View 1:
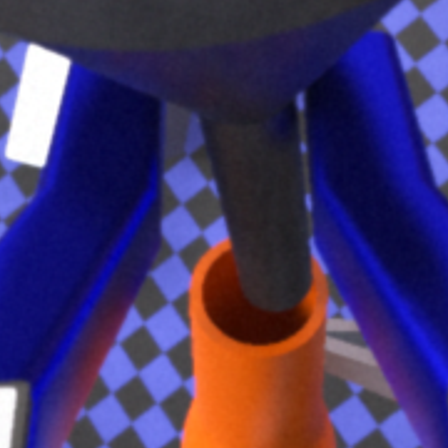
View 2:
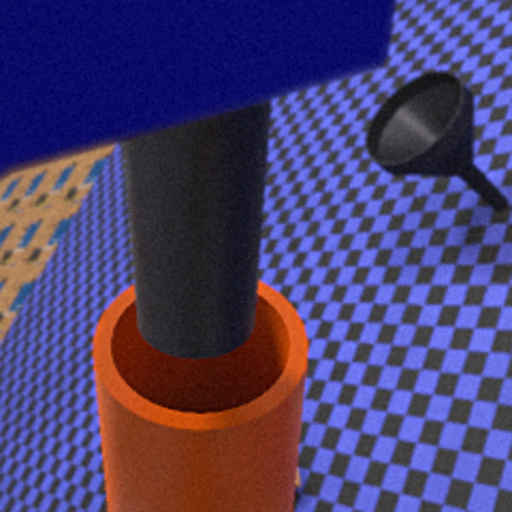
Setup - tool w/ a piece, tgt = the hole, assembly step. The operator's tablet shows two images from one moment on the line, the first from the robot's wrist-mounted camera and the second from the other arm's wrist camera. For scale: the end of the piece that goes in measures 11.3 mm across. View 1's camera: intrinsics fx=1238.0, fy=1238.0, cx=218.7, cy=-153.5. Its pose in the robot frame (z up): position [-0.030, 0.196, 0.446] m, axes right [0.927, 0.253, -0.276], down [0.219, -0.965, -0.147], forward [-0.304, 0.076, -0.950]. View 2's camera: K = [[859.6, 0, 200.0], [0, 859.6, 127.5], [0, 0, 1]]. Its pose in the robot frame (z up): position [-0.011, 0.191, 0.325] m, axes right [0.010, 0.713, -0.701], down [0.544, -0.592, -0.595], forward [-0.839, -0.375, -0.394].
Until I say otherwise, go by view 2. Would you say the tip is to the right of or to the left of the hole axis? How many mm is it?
Left, 0.3 mm
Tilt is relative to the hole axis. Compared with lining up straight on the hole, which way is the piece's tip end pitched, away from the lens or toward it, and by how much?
Toward the lens, 7°
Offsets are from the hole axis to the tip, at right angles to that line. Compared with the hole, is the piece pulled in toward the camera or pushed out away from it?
Pulled in
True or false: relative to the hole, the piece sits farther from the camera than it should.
False
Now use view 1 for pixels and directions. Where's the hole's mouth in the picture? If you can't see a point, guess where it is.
[258, 291]
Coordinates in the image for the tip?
[276, 278]
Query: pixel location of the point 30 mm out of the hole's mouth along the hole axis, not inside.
[259, 142]
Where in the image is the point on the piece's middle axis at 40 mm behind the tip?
[237, 50]
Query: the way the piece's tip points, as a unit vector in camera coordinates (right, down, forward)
[0.13, 0.80, 0.58]
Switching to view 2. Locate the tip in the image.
[196, 319]
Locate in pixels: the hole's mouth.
[200, 340]
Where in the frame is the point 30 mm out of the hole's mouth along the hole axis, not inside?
[200, 5]
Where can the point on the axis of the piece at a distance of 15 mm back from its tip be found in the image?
[195, 145]
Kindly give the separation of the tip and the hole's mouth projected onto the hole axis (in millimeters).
4.9 mm
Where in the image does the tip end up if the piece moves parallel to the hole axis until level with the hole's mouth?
[196, 363]
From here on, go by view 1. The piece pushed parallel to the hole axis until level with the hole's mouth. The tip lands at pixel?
[276, 300]
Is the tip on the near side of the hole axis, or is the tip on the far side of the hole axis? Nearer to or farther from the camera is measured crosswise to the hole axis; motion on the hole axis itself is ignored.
Near side
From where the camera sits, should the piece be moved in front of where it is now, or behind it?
behind
